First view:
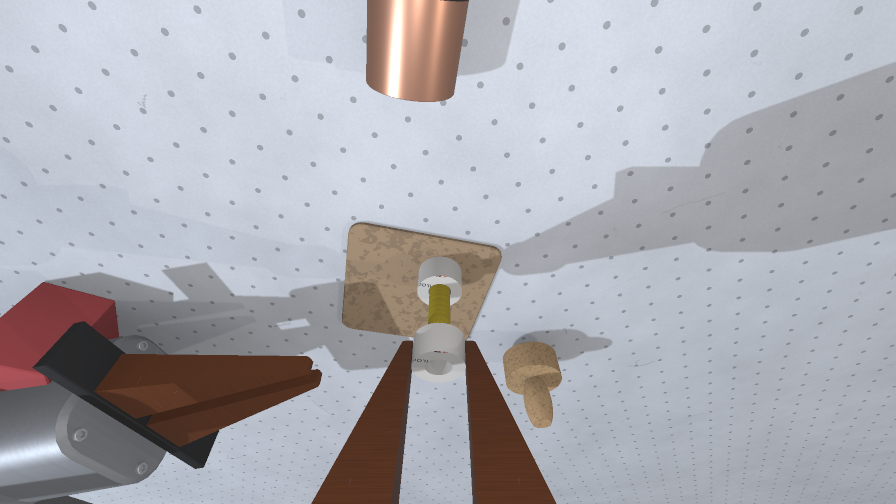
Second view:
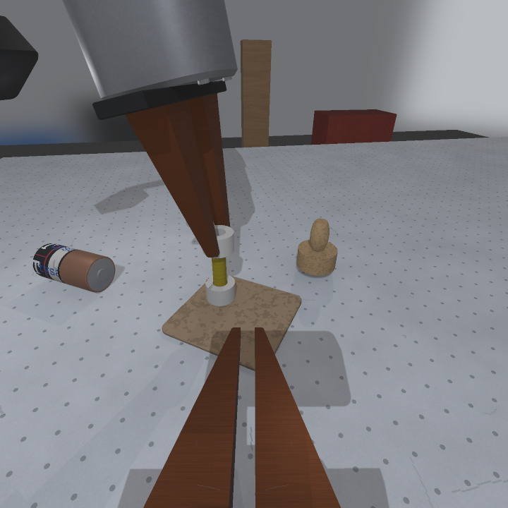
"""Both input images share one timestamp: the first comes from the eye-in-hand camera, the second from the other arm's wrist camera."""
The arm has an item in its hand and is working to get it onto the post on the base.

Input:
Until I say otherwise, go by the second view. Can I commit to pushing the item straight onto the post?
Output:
Yes. It's lined up and straight, so guide it straight on.
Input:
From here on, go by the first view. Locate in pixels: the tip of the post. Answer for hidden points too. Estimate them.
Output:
(439, 330)
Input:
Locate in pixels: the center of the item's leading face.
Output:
(439, 338)
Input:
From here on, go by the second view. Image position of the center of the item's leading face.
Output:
(218, 250)
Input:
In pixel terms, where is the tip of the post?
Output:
(218, 255)
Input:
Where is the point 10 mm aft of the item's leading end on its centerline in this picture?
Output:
(217, 236)
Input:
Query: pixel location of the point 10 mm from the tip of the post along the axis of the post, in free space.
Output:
(217, 241)
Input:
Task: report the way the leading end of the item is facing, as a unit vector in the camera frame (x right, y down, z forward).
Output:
[-0.01, 0.85, 0.52]
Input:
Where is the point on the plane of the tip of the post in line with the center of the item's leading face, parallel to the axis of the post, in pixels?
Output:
(218, 255)
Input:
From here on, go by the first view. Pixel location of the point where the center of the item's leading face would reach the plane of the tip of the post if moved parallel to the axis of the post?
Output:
(439, 330)
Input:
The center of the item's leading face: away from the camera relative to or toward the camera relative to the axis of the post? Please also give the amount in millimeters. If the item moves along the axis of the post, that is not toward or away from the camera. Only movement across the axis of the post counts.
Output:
away, 0.2 mm
